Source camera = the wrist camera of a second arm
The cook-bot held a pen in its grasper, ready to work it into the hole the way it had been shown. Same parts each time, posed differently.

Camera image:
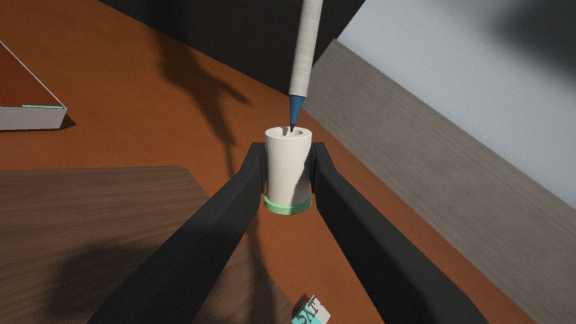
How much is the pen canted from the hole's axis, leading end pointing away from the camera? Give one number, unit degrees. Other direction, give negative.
-9
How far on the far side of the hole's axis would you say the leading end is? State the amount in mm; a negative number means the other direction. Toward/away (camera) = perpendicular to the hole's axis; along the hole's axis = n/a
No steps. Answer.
-1.6
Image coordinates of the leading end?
(291, 132)
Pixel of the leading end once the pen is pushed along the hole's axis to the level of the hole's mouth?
(291, 132)

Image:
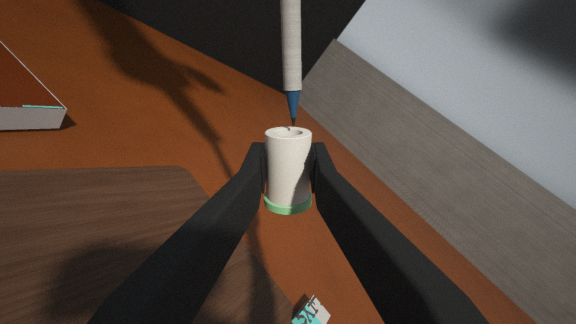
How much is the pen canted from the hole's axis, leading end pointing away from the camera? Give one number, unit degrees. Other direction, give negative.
1
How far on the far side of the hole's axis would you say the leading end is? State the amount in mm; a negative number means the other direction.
2.9
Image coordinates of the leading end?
(293, 125)
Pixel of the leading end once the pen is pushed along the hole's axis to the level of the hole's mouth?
(293, 130)

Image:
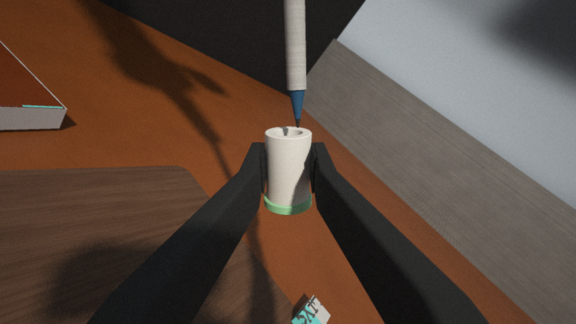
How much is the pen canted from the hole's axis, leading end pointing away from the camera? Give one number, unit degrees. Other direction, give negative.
-2
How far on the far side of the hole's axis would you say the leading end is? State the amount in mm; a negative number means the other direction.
-4.2
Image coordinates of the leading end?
(297, 127)
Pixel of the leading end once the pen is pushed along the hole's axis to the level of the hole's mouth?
(297, 134)

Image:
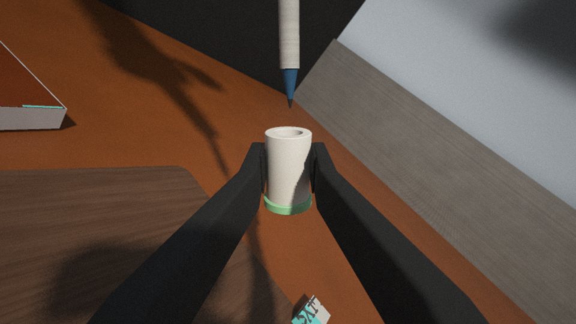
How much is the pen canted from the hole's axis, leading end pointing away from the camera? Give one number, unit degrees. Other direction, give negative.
-1
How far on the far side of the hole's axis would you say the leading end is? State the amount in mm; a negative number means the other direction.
-2.7
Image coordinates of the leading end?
(290, 108)
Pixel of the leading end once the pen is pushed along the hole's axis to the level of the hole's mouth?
(289, 133)

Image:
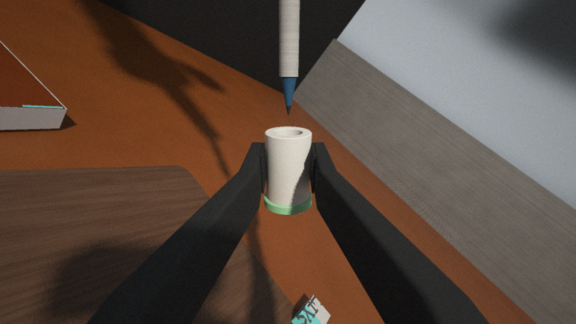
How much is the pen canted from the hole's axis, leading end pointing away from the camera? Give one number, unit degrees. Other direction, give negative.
0
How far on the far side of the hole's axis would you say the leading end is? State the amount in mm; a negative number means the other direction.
0.0
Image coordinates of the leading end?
(288, 114)
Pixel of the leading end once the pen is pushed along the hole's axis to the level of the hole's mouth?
(288, 131)
